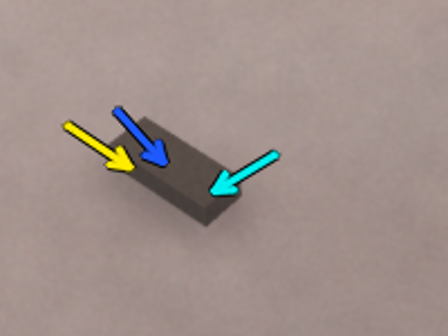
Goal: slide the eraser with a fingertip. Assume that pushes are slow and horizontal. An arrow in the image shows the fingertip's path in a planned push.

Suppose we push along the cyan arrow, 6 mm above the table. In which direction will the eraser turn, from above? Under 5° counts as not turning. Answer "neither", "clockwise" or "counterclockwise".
clockwise

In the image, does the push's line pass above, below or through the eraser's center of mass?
Below it

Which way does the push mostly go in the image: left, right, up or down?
left

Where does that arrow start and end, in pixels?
From (275, 154) to (214, 191)
